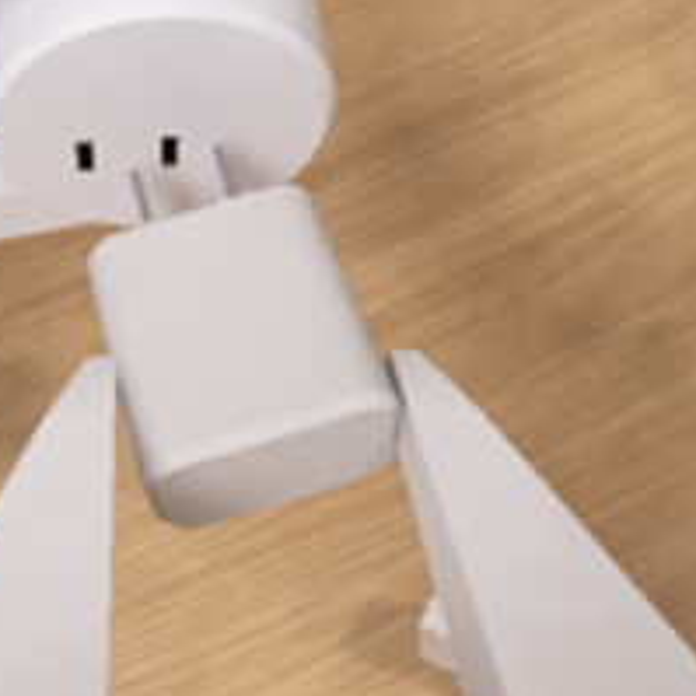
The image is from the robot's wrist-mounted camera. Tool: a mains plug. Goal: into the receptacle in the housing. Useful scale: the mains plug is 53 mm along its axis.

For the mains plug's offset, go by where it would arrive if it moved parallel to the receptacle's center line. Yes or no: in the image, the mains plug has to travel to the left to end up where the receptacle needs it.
Yes
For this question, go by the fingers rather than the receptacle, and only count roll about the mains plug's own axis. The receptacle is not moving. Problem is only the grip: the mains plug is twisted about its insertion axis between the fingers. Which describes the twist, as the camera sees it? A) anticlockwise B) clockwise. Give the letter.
A
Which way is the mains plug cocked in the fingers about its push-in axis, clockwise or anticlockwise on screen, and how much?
anticlockwise, 11°
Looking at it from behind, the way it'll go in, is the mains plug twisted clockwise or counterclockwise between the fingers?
counterclockwise
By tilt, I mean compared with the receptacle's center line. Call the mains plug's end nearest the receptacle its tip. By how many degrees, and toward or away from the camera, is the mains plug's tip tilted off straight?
8 degrees, away from the camera.
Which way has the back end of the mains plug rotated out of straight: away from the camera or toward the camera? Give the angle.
Toward the camera, 8°
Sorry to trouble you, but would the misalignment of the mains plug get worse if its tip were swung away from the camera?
Yes
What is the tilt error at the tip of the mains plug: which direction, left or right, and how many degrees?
Left, 9°
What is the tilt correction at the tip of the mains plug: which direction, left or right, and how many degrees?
Right, 9°
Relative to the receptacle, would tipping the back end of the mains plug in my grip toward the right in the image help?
No
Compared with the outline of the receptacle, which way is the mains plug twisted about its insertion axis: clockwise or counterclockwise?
It's twisted counterclockwise.
